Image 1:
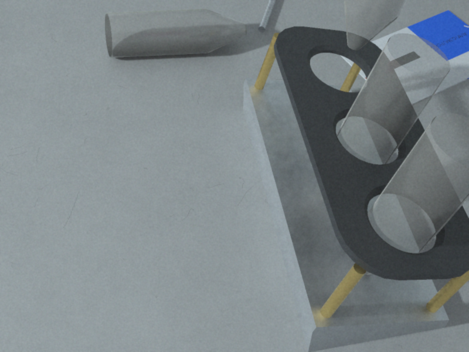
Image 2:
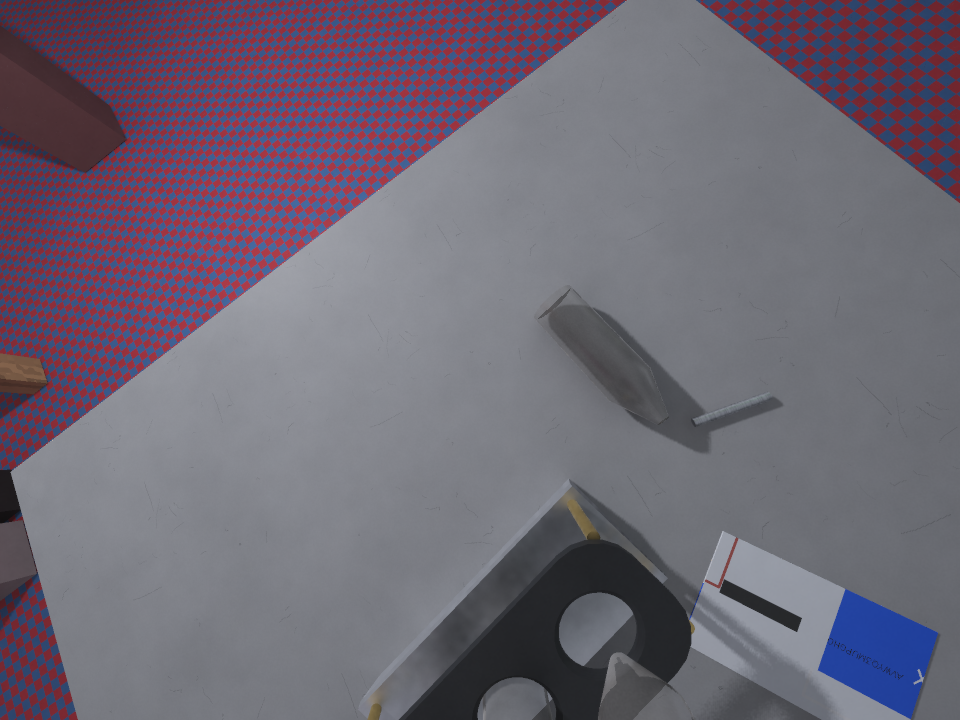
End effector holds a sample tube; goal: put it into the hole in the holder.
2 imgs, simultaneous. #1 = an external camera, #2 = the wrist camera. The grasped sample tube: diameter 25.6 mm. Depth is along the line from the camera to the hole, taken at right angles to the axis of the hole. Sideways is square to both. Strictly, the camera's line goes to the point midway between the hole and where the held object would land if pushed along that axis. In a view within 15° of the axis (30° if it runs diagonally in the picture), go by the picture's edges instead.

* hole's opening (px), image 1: (340, 67)
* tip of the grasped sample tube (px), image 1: (353, 45)
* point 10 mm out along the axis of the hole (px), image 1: (349, 51)
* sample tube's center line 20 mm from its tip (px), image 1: (369, 9)
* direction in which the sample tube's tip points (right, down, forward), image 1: [-0.20, 0.63, 0.75]
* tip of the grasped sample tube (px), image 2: (619, 662)
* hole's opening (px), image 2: (599, 635)
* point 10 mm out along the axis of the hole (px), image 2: (609, 656)
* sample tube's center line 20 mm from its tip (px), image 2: (640, 714)
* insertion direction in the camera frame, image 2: [0.00, 0.00, 1.00]
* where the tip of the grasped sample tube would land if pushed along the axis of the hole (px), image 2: (607, 636)
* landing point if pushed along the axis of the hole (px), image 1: (343, 65)
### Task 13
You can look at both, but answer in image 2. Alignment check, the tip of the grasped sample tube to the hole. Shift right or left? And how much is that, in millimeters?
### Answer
left, 2.4 mm
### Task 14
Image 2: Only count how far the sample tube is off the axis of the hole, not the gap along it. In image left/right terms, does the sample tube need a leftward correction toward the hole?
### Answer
Yes
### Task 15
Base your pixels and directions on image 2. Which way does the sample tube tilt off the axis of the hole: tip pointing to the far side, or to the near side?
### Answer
far side
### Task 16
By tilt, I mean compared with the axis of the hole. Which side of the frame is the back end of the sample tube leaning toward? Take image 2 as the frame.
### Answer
Left
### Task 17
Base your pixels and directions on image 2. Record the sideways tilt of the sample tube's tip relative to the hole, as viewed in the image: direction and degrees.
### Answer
Right, 2°
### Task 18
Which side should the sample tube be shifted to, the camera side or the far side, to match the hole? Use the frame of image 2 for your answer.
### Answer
The camera side, 1.3 mm.
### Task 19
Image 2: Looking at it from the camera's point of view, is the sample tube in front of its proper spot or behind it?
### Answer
behind
